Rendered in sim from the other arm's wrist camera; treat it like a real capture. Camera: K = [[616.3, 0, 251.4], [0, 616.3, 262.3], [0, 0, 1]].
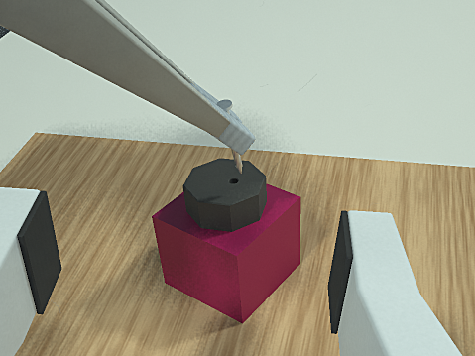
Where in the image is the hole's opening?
[233, 180]

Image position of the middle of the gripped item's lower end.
[240, 173]

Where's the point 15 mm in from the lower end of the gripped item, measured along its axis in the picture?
[231, 136]

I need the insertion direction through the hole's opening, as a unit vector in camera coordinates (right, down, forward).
[0.05, 0.73, 0.68]

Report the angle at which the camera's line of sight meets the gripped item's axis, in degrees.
52.5°

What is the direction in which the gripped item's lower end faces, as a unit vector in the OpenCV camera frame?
[0.18, 0.67, 0.72]

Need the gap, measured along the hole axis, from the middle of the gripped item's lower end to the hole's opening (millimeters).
7.2 mm

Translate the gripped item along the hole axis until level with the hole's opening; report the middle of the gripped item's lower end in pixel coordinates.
[242, 191]

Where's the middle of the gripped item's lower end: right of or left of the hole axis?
Right

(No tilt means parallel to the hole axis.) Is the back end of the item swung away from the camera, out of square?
No

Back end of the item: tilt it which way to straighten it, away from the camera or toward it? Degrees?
Away from the camera, 3.5°

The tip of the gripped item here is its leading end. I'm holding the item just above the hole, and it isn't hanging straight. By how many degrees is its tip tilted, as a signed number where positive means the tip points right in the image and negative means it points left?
8.0°

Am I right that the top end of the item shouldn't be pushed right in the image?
No

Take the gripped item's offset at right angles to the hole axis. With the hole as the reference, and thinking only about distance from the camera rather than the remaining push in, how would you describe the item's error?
Closer to the camera than the target
